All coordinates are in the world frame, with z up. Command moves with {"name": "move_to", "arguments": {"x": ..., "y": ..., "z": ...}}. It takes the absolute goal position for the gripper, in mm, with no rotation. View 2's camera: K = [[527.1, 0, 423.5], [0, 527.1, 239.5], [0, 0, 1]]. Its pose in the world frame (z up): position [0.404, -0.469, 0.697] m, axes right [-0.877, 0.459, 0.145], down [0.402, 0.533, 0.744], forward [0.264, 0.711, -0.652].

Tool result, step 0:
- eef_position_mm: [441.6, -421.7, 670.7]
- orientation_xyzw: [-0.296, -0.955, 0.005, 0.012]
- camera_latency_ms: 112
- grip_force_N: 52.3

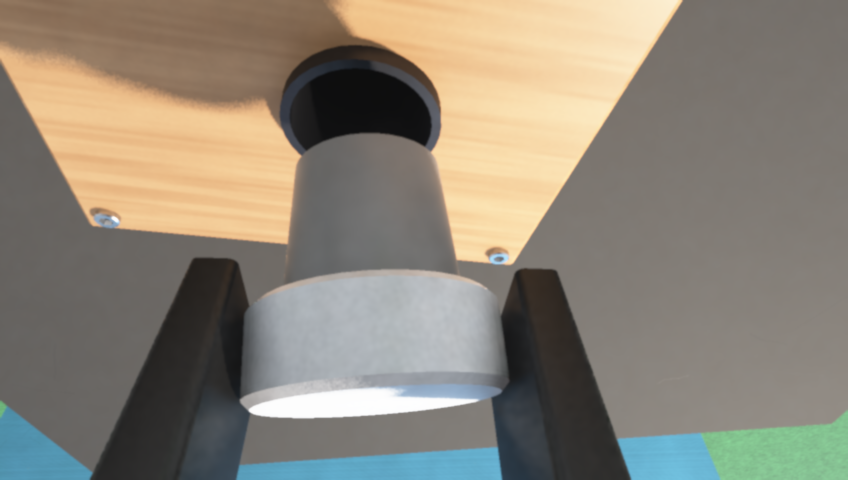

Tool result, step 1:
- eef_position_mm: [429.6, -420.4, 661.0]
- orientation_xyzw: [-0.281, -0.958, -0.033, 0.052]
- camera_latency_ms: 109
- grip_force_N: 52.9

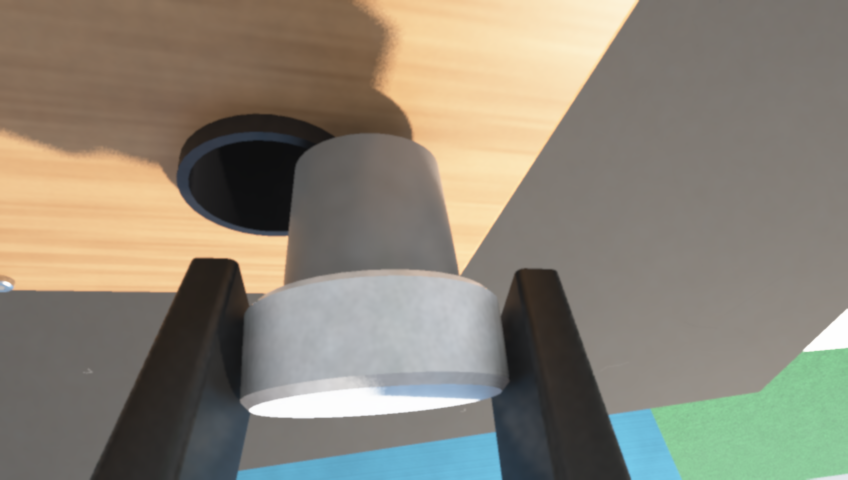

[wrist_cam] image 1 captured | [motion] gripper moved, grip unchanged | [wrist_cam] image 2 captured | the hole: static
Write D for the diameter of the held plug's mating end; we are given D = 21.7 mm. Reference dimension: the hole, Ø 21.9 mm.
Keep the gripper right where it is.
{"name": "move_to", "arguments": {"x": 429.6, "y": -420.4, "z": 661.0}}
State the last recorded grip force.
52.9 N
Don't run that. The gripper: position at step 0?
[441.6, -421.7, 670.7]
